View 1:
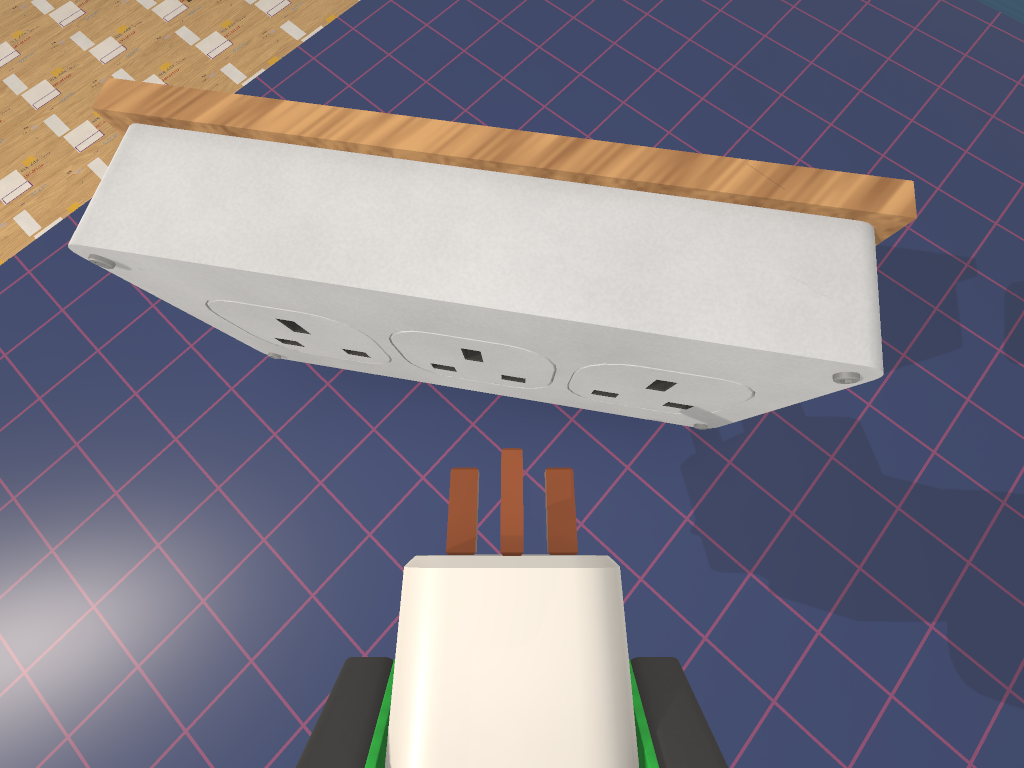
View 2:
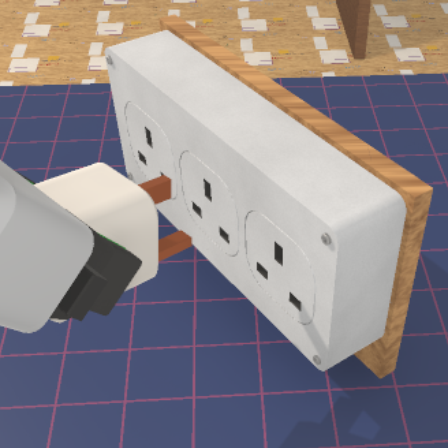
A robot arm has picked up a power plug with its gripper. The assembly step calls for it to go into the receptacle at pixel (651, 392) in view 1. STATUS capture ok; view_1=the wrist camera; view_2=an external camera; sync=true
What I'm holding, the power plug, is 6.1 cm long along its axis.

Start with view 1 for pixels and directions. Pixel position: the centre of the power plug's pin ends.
x=511, y=460
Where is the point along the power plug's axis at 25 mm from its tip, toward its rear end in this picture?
x=511, y=591
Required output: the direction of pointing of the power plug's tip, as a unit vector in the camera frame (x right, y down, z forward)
[0.00, -0.92, 0.39]
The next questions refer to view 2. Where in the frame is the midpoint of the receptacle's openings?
x=278, y=268
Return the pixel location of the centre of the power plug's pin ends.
x=168, y=203
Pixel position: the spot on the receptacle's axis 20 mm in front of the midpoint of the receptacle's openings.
x=236, y=289
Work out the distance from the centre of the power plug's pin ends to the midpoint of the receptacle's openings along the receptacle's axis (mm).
26.4
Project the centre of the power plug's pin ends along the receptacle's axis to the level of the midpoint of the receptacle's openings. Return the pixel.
x=226, y=179
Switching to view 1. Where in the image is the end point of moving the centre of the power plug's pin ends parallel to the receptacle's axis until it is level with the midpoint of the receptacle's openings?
x=531, y=346
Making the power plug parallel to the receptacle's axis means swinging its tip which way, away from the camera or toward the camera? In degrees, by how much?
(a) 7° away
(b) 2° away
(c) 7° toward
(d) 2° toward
c
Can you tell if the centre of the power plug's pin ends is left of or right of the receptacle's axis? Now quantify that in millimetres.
30.9 mm left
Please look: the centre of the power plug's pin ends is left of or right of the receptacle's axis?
Left
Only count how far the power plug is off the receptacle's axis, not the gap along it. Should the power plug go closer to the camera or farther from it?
Farther
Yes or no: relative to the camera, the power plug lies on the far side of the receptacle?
No
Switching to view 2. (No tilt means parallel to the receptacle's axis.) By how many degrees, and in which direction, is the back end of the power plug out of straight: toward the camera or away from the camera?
13°, toward the camera
